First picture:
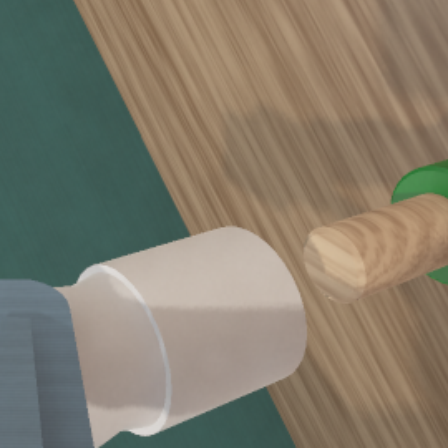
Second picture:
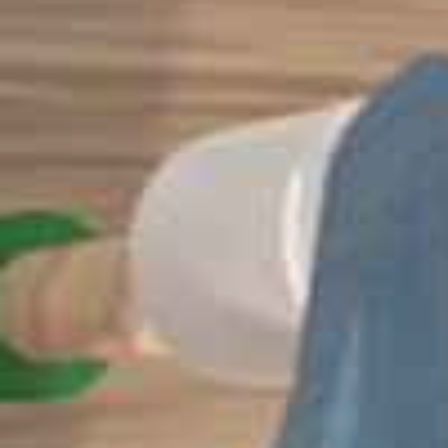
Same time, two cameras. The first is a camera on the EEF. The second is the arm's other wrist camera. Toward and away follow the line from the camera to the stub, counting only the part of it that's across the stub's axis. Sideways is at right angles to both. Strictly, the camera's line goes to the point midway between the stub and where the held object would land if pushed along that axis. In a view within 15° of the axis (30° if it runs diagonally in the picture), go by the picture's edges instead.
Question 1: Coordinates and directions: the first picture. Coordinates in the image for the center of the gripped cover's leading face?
(249, 301)
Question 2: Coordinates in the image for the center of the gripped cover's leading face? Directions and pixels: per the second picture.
(242, 257)
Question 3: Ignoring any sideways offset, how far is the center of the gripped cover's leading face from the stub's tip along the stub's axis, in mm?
14 mm
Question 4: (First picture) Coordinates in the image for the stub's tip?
(329, 266)
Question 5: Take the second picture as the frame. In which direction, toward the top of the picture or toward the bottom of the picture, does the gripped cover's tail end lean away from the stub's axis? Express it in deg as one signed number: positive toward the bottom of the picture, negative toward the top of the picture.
0
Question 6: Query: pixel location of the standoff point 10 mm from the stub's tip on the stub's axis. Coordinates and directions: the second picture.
(231, 285)
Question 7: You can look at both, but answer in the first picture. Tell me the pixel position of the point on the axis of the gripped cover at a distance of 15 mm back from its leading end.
(159, 333)
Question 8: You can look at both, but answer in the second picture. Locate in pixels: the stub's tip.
(169, 292)
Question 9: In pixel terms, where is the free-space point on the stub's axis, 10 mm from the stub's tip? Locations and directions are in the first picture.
(277, 284)
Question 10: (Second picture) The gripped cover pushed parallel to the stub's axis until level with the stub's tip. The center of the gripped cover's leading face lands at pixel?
(157, 268)
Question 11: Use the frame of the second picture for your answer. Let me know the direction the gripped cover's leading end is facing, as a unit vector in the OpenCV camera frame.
[-0.65, 0.08, 0.75]
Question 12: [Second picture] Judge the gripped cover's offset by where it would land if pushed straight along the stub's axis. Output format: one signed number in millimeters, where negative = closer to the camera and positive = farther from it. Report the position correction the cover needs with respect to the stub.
1
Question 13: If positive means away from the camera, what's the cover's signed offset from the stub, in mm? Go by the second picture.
-1 mm
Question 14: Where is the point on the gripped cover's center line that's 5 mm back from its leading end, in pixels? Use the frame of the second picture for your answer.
(277, 253)
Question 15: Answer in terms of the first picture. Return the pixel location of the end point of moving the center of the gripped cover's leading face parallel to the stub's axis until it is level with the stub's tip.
(321, 275)
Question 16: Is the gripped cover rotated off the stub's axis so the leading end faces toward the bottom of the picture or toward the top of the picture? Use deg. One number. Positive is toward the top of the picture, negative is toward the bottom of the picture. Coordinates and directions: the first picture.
0
